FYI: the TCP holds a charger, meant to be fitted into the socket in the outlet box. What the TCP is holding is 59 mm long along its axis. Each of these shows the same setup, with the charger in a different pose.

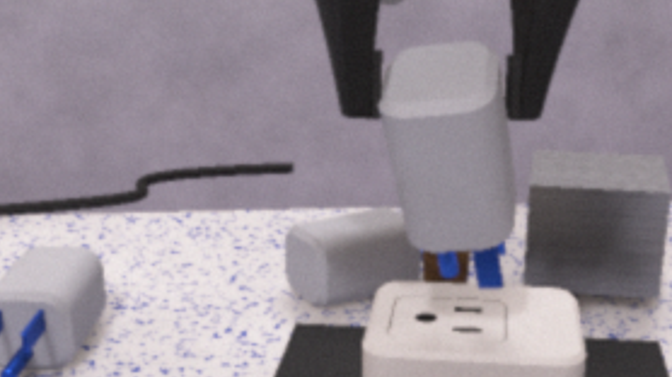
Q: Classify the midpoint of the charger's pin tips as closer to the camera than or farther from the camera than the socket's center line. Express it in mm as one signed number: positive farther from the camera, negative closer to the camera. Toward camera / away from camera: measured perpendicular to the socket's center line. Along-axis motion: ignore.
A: -2

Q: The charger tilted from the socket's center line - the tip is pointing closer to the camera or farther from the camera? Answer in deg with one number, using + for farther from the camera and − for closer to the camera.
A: 20

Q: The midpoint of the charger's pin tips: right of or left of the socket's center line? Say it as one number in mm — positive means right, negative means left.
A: 6

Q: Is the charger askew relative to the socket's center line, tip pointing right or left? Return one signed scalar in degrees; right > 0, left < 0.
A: 10

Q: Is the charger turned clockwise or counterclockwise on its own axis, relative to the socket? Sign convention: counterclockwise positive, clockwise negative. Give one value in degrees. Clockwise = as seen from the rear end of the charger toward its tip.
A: -4
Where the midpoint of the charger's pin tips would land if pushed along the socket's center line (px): (470, 322)
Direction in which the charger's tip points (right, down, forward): [0.19, 0.72, 0.66]

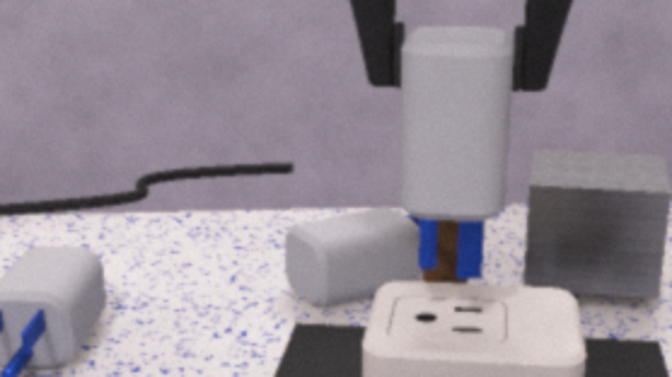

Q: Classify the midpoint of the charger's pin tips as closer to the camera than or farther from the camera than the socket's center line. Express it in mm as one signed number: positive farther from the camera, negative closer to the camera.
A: 0

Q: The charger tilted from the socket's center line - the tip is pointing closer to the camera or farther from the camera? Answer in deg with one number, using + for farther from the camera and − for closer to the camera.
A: 0

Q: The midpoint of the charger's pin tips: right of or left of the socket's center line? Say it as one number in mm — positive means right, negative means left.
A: 0

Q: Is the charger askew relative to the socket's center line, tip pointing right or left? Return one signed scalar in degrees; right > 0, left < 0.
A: 0

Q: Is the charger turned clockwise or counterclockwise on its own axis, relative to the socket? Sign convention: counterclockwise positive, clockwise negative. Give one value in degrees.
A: 0
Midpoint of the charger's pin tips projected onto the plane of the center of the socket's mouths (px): (448, 318)
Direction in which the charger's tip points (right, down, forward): [-0.01, 0.91, 0.40]

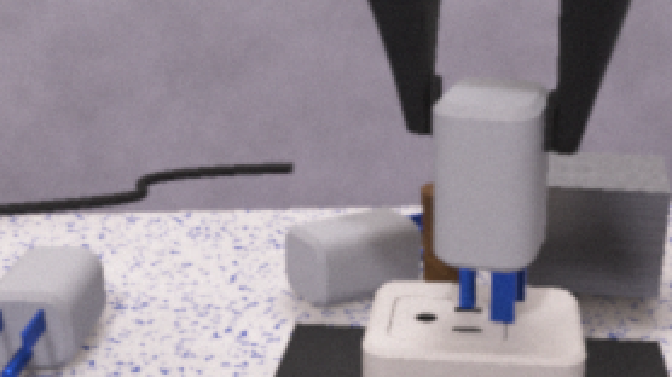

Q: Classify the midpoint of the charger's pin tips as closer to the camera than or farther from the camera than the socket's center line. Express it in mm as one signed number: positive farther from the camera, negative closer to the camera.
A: 5

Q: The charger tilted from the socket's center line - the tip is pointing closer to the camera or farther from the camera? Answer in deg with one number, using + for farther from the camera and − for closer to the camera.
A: 4

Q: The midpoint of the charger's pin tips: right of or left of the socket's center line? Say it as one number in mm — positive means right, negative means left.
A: 11

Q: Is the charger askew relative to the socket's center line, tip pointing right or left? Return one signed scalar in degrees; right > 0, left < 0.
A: 2

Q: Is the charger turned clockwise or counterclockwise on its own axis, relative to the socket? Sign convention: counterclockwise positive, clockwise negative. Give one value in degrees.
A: -13
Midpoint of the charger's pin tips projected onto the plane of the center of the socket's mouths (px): (488, 312)
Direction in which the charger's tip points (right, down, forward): [0.03, 0.88, 0.47]

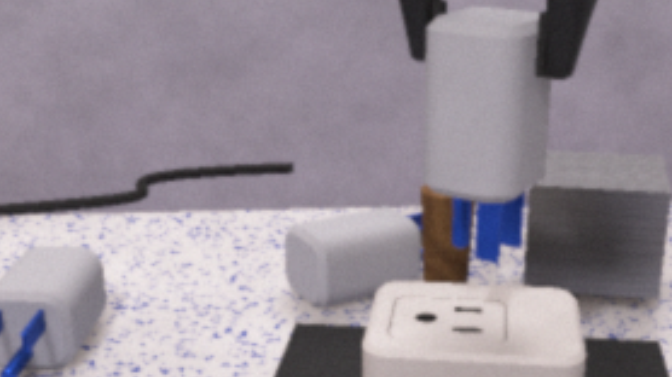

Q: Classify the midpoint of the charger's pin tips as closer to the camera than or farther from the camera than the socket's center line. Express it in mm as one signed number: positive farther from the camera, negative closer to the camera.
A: 4

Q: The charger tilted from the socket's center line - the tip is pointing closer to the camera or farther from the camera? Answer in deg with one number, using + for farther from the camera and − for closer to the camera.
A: 0

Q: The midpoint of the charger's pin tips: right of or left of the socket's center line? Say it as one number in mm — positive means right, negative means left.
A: 8

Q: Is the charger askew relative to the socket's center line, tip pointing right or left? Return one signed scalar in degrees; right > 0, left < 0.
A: 0

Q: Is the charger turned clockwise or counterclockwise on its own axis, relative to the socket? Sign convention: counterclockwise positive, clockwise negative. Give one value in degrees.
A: -27
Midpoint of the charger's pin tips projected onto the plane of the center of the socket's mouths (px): (477, 313)
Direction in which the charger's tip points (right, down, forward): [-0.01, 0.91, 0.40]

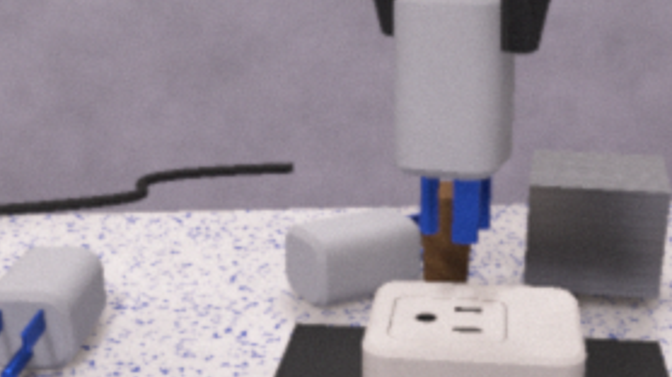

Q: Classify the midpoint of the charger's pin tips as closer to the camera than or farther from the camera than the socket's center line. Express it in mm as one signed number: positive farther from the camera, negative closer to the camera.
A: -5

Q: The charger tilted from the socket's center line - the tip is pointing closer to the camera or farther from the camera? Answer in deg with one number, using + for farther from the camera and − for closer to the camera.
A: -4

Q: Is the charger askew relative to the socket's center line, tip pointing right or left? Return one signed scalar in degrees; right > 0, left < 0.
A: 1

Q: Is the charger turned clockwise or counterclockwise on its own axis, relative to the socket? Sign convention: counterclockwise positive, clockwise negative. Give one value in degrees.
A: -12
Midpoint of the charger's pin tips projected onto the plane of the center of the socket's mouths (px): (448, 326)
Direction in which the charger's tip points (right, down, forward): [0.00, 0.94, 0.34]

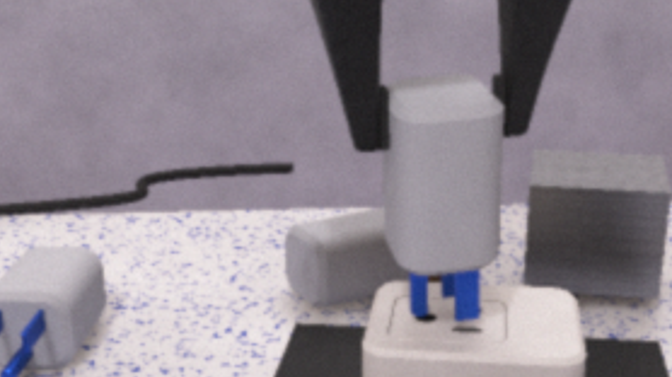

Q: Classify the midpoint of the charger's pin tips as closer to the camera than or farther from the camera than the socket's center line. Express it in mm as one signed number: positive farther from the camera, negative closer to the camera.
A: -1

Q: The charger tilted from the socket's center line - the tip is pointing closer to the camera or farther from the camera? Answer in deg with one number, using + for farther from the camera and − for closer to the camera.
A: 6

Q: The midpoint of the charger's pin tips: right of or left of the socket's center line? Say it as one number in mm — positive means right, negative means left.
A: -2

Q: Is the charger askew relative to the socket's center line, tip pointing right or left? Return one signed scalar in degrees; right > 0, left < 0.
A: 2

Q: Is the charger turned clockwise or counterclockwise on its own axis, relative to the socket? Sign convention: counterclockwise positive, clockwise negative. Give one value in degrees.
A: 18
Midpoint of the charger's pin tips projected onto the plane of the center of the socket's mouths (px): (440, 320)
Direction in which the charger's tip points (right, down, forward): [0.03, 0.87, 0.50]

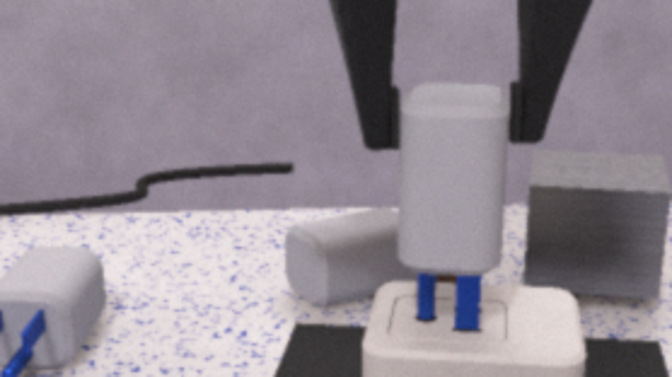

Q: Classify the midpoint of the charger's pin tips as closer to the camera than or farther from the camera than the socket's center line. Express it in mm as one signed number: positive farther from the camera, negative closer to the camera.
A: 0

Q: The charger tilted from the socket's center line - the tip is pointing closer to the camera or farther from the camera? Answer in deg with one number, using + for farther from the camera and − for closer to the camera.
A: 0

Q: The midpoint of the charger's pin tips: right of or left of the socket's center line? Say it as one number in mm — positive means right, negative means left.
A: 0

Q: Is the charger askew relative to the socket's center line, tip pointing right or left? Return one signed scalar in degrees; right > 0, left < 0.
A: 0

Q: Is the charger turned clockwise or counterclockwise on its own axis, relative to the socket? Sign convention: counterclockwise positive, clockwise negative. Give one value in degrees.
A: 0
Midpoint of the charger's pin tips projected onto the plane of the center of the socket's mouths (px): (448, 318)
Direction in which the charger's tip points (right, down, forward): [-0.01, 0.91, 0.41]

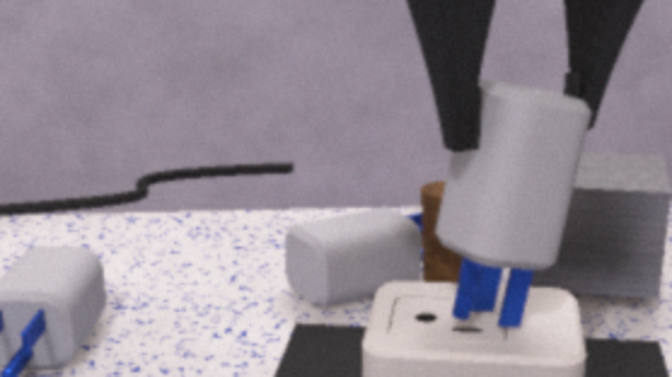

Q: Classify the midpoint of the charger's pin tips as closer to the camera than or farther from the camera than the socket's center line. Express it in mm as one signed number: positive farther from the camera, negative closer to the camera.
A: -4

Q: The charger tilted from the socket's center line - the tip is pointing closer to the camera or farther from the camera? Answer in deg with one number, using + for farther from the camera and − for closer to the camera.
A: -9

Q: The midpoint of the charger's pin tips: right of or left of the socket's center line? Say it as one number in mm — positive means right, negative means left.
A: 8

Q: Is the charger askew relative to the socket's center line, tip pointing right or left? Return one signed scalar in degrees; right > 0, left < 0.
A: -9

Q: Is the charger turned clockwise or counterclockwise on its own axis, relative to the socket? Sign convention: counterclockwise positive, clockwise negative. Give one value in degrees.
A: 32
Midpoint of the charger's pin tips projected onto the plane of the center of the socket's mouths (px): (478, 326)
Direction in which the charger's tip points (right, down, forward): [-0.18, 0.95, 0.27]
